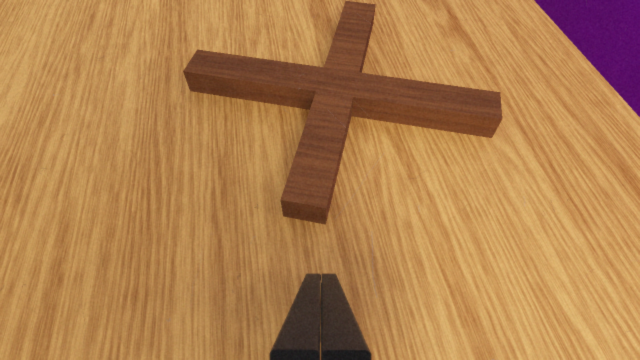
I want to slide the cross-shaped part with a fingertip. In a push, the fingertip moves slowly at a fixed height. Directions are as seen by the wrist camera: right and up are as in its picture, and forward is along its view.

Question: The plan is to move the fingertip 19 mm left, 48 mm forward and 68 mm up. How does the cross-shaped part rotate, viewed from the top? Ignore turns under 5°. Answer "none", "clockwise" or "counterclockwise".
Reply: clockwise

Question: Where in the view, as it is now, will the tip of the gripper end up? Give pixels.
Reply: (283, 123)
